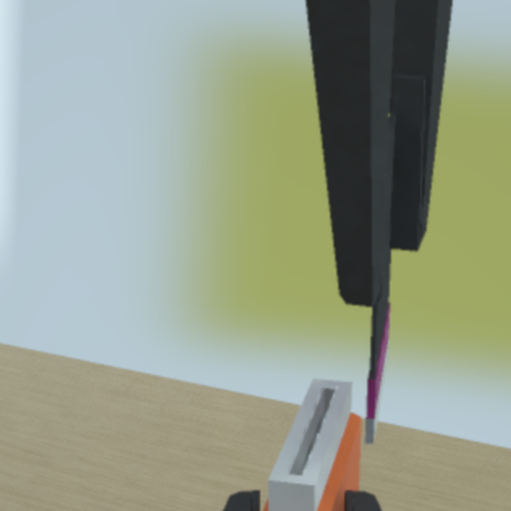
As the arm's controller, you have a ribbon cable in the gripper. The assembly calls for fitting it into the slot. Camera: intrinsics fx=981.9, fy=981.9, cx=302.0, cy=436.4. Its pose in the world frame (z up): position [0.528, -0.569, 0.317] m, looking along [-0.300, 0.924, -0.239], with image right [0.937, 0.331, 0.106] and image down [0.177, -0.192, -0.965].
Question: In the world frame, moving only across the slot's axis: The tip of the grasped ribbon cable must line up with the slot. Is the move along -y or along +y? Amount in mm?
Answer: -y, 10 mm
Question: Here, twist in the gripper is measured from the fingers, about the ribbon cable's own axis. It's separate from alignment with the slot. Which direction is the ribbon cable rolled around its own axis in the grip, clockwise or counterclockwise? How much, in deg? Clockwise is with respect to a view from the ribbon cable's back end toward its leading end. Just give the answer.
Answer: counterclockwise, 11°
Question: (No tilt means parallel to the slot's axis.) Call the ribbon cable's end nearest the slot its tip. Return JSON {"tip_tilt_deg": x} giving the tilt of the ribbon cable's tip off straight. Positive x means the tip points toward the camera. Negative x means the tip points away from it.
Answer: {"tip_tilt_deg": -2}
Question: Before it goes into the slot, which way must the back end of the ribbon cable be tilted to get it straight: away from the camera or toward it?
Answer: The back end must be tilted 2° away from the camera.
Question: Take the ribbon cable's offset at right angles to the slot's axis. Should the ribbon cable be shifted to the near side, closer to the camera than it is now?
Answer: Yes
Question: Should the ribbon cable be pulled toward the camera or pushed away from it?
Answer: pulled
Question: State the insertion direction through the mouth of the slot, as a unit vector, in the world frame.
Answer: [0.00, 0.30, -0.95]
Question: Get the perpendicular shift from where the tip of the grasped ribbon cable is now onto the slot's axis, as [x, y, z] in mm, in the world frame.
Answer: [-6.3, -9.7, -3.0]
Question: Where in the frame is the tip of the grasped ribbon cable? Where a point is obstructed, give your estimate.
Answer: (377, 398)
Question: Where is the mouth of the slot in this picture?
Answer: (313, 426)
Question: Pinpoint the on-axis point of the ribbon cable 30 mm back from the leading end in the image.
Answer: (385, 202)
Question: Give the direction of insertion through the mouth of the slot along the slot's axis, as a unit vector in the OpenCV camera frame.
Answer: [0.00, 0.86, 0.50]
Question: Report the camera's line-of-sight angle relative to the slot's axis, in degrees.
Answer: 60°
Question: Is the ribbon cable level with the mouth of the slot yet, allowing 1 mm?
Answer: yes
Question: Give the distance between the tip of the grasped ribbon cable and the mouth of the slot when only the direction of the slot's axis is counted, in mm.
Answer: 1 mm
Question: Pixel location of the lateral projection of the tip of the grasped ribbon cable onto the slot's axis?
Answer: (313, 423)
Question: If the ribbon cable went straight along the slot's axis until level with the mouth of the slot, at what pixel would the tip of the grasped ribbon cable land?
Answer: (376, 402)
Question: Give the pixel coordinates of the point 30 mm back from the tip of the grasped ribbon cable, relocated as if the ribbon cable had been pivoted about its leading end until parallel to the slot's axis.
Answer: (386, 199)
